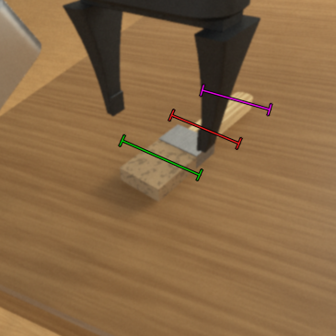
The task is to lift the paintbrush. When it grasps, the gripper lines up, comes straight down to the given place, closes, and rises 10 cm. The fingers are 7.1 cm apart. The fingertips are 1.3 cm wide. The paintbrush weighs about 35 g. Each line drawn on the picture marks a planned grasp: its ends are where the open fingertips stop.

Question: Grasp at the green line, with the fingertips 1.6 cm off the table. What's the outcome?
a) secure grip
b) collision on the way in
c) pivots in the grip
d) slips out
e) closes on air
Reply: e
